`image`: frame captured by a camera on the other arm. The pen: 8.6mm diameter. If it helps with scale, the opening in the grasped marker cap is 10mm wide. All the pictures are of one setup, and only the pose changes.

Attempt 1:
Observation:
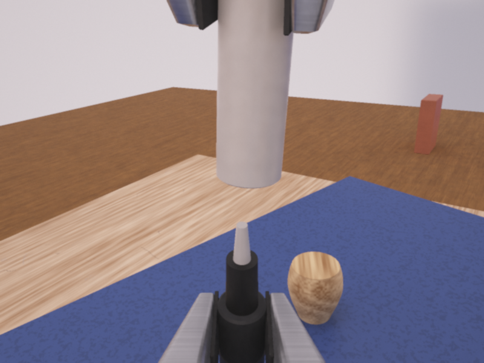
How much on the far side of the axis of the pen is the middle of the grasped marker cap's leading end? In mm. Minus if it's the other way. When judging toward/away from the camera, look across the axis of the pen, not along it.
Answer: 0.6

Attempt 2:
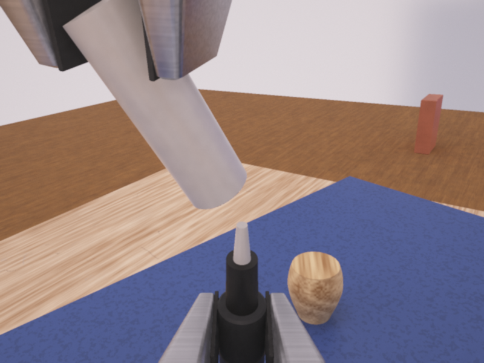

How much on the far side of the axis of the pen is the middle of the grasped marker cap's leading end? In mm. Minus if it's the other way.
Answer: 1.8

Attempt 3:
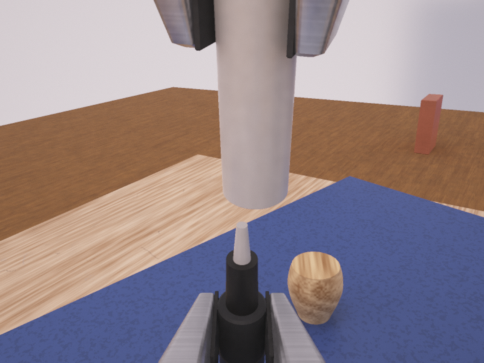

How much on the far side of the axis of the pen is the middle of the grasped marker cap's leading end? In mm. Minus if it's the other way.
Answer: -1.0
